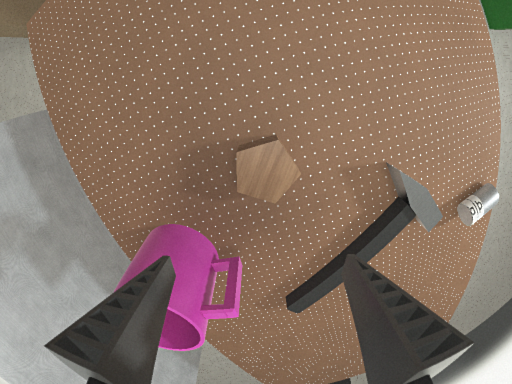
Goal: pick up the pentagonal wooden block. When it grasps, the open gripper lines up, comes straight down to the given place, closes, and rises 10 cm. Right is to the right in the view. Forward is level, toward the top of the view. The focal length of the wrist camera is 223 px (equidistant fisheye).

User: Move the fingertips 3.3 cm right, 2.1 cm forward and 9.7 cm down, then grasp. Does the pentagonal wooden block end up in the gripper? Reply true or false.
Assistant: false

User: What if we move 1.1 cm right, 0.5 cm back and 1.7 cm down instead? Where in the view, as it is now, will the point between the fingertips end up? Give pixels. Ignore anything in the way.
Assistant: (277, 253)
